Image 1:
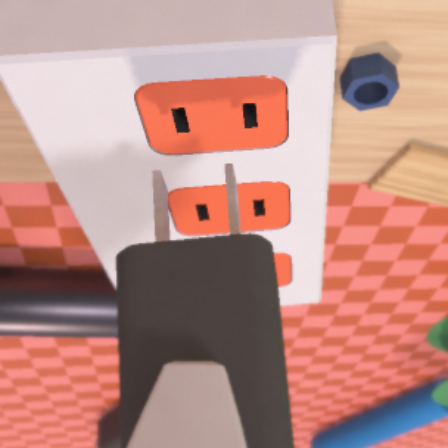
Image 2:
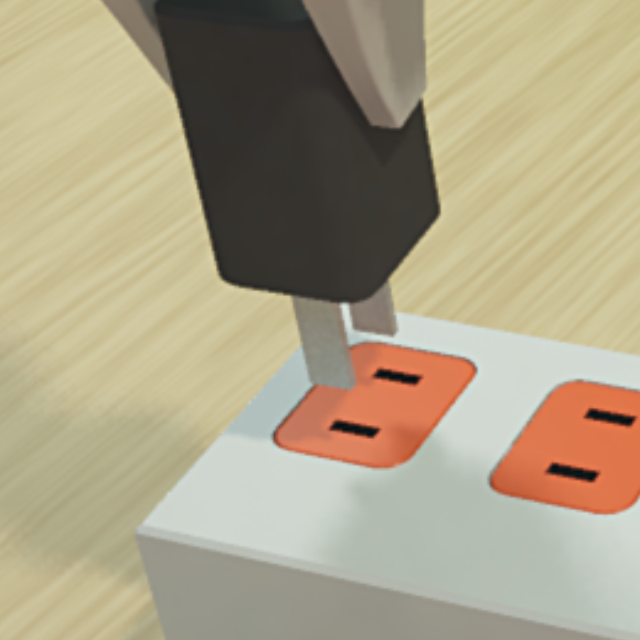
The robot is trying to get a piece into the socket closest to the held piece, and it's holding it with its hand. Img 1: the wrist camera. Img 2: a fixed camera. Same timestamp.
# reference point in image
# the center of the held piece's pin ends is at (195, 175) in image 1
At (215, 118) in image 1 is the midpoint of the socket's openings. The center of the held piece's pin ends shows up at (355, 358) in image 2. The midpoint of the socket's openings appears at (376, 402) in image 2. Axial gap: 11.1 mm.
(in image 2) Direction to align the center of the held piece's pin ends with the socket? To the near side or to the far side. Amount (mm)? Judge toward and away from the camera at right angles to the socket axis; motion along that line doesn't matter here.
Far side, 4.3 mm
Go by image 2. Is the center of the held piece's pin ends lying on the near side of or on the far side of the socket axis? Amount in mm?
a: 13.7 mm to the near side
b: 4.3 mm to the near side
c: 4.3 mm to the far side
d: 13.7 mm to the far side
b
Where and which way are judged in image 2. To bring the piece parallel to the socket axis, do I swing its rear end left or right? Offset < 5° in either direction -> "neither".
neither
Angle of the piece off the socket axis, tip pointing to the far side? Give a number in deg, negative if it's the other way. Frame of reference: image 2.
0
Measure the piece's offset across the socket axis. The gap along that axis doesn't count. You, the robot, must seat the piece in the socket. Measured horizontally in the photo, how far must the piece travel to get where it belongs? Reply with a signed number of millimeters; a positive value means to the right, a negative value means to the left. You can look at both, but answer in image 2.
+1.6 mm
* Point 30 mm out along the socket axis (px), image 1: (227, 265)
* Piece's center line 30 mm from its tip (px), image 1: (205, 329)
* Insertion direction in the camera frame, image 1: [-0.12, -0.94, 0.32]
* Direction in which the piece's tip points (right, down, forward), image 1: [-0.12, -0.94, 0.32]
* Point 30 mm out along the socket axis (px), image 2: (340, 223)
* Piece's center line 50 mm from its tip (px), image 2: (289, 31)
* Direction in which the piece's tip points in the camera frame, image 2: [0.04, 0.79, 0.61]
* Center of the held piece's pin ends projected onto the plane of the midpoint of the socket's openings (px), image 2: (368, 422)
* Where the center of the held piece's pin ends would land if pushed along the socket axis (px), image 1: (191, 123)
